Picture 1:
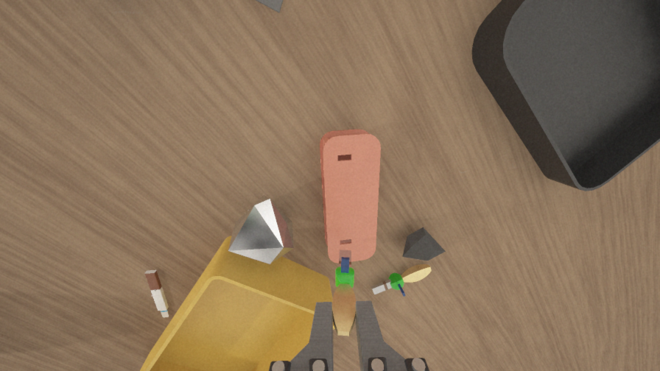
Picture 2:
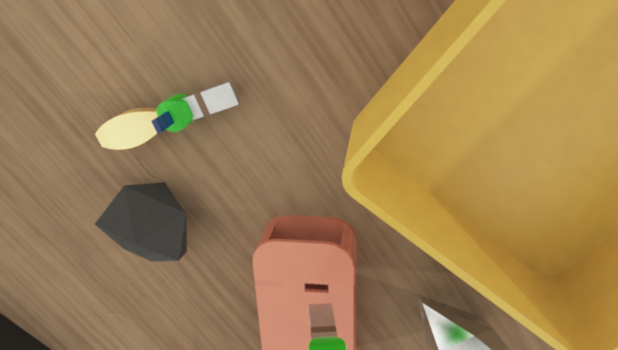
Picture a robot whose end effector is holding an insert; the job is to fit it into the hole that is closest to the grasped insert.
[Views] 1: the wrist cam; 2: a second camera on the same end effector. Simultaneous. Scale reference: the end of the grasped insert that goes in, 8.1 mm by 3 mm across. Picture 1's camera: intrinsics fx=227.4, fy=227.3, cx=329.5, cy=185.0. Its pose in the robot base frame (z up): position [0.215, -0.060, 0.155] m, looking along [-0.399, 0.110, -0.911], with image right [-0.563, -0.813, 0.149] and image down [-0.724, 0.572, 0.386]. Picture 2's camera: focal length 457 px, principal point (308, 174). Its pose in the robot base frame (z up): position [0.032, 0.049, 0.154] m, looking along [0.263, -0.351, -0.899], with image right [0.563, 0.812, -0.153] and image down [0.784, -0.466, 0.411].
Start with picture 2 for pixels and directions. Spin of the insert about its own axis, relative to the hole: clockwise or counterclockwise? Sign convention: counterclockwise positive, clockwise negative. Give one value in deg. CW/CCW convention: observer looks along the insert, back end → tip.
-2
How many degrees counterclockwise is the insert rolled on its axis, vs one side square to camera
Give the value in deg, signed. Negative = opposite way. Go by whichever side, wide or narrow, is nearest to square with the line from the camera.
-7
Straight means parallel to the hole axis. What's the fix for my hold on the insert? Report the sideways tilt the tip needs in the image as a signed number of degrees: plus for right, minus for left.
13°
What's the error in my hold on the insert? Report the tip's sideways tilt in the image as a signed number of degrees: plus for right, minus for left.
-13°
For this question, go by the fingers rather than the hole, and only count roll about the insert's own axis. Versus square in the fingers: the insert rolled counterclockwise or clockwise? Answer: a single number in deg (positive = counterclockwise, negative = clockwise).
-2
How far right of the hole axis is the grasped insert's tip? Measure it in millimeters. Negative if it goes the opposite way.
2.6
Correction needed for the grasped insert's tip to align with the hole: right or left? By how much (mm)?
Left, 2.6 mm
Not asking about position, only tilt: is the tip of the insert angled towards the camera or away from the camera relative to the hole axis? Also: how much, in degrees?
Away, 3°
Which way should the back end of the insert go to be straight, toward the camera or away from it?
Away from the camera, by 3°.
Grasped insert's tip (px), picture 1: (345, 251)
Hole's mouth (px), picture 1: (345, 241)
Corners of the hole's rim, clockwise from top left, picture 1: (339, 240), (351, 239), (351, 243), (340, 244)
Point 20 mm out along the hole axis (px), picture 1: (352, 260)
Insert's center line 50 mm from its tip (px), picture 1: (343, 318)
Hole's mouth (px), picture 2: (316, 288)
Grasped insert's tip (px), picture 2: (319, 307)
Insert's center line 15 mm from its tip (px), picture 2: (324, 338)
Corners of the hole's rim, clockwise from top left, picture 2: (304, 283), (328, 284), (328, 293), (304, 291)
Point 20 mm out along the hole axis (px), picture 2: (308, 326)
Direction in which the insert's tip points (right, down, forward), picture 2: [-0.07, -0.40, 0.91]
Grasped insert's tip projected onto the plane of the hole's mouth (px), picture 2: (323, 288)
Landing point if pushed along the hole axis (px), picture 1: (342, 242)
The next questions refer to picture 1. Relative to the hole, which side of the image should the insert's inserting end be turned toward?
Left
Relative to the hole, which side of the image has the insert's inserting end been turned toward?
Right
